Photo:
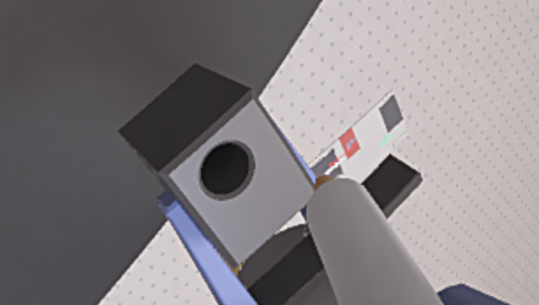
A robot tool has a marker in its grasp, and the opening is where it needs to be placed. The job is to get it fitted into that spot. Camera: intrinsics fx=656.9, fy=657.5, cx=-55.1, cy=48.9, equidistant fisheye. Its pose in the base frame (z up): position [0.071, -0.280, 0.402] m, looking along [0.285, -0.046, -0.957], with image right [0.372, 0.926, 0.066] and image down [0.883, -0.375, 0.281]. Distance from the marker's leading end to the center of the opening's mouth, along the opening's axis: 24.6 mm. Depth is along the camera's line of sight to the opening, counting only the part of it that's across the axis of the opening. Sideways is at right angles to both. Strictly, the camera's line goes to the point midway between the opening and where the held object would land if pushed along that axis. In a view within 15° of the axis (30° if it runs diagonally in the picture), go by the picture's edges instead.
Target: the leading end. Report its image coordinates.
(318, 175)
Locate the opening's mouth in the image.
(227, 170)
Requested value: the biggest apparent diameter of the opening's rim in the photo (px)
55
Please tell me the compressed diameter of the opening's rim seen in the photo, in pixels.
46
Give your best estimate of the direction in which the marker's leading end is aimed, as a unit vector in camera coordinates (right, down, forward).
[0.35, -0.13, 0.93]
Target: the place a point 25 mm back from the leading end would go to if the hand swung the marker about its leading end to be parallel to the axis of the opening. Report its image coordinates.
(379, 213)
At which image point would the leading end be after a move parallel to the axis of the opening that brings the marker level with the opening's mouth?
(272, 147)
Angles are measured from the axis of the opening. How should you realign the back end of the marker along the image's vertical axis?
Tilt it up
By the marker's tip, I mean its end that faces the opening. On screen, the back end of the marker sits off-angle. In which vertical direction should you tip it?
Up
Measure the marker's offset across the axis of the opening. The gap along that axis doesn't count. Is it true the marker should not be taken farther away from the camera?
Yes
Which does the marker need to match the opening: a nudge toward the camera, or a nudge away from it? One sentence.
It needs a nudge toward the camera.
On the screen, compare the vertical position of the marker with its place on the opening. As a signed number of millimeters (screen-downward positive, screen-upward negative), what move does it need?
+11.8 mm
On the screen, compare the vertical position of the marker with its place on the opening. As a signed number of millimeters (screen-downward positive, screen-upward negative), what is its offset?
-11.8 mm
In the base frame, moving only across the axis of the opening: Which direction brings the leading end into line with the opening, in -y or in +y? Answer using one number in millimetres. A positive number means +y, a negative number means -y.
-14.2
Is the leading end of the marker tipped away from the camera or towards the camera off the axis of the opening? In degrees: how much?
18 degrees away
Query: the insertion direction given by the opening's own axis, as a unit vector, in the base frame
[0.15, 0.00, -0.99]
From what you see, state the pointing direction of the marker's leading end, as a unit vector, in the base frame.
[0.27, 0.33, -0.90]
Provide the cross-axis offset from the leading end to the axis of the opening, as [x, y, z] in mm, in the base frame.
[0.5, -14.2, 0.1]
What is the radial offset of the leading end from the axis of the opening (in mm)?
14.2
